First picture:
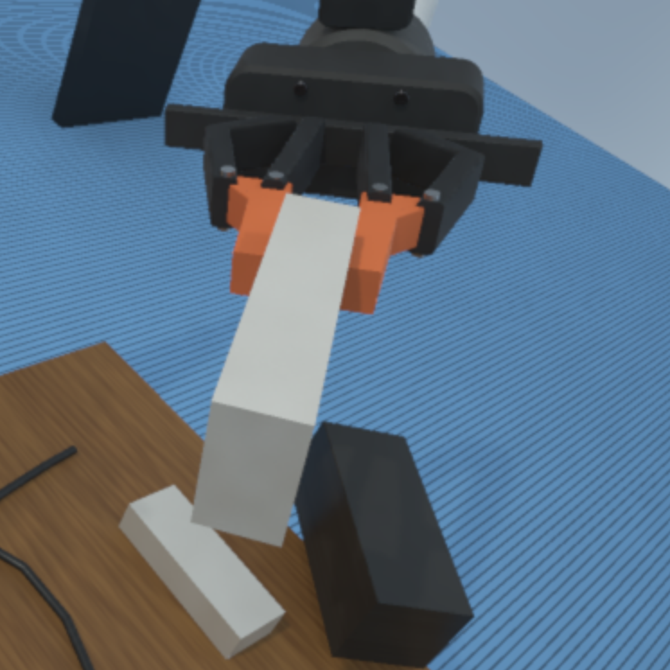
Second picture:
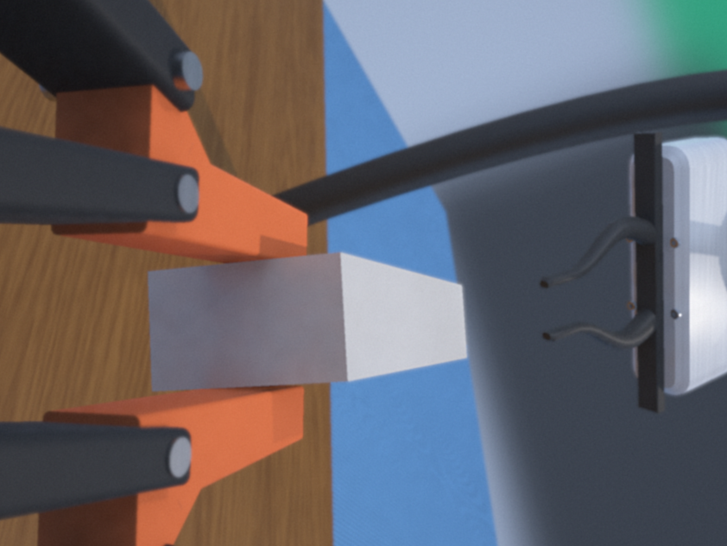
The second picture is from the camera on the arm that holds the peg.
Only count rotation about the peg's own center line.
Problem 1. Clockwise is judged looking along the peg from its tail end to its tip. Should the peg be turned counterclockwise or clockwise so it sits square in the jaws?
clockwise
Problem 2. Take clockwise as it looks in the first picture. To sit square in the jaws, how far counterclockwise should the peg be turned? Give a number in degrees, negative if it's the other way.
+4.5
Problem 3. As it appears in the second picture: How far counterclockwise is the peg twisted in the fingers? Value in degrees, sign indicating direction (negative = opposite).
+4.5
